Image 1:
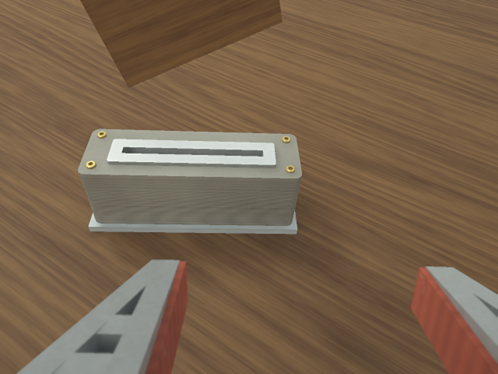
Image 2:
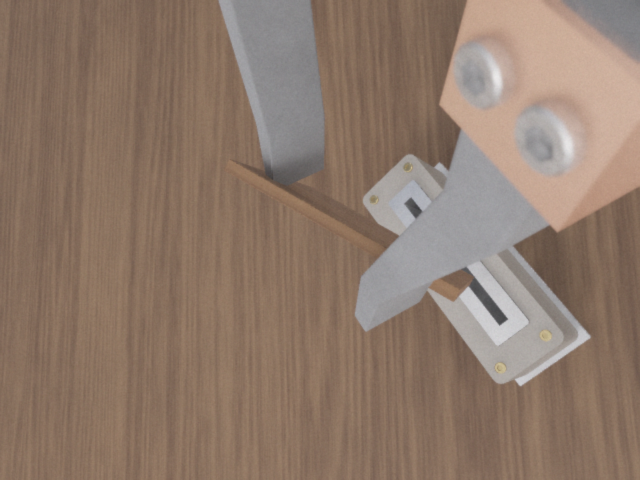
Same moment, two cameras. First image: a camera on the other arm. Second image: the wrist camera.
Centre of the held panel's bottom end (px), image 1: [205, 52]
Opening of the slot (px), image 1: [193, 151]
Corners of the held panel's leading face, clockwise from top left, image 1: [126, 83], [278, 18], [282, 22], [128, 88]
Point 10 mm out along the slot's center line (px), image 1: [192, 135]
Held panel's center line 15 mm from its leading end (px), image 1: [194, 18]
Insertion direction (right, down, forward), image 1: [-0.05, 0.69, 0.72]
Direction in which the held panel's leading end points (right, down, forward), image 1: [0.18, 0.57, 0.80]
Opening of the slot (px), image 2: [452, 257]
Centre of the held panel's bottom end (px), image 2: [387, 233]
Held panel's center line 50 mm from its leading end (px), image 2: [351, 228]
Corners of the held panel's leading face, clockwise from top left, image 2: [312, 187], [474, 276], [469, 285], [308, 195]
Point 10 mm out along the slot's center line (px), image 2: [444, 255]
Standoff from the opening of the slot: 50.4 mm
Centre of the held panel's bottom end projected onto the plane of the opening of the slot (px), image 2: [439, 248]
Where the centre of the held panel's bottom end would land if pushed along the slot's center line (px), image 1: [208, 149]
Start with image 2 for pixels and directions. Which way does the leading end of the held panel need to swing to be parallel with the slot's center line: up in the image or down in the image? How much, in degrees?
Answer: Down, 1 deg
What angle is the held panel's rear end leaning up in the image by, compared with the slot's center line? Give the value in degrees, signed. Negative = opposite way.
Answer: -1
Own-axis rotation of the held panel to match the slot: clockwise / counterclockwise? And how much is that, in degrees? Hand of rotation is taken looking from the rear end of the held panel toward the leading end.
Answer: Clockwise, 21 deg
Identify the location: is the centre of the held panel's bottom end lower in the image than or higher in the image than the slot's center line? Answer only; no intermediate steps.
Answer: Higher
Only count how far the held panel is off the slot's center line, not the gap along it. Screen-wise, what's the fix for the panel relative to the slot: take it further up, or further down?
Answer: Take it further down on the screen.
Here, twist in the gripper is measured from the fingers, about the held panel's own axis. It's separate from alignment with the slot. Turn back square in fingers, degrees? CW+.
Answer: +22°
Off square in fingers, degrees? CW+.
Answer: -22°
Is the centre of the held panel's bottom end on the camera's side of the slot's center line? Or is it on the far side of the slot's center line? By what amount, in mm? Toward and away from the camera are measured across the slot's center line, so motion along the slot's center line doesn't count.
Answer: Far side, 7.0 mm
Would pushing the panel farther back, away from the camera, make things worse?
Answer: Yes
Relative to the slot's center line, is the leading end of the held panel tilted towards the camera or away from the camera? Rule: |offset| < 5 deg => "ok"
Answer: Away
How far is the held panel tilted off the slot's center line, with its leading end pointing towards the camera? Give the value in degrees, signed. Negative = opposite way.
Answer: -16
